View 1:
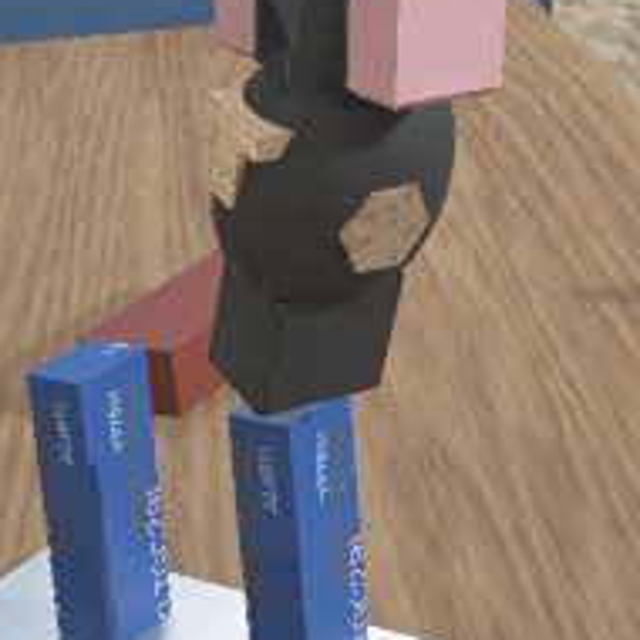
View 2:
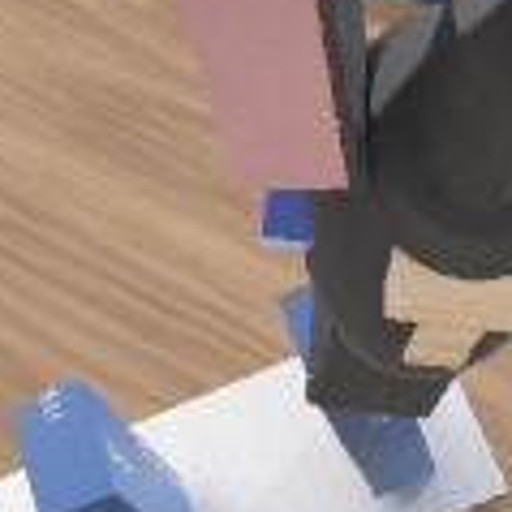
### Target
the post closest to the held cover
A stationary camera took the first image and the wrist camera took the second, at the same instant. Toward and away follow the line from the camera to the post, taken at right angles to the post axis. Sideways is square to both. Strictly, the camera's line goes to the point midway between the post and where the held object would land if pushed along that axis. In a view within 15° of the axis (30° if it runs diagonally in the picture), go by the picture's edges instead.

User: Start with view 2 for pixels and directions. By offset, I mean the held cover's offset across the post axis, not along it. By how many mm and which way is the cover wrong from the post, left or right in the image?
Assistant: 5 mm right

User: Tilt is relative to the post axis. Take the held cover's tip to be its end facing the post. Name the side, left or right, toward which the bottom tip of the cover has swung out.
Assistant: left

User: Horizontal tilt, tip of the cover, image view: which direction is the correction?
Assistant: Right

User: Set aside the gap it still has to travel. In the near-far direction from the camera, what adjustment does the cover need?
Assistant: Move it farther from the camera.

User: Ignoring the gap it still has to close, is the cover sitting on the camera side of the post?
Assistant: Yes

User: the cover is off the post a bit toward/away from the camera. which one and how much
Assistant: toward, 6 mm

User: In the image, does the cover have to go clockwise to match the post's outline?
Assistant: No.

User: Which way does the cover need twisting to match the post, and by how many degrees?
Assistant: Counterclockwise, 23.9°
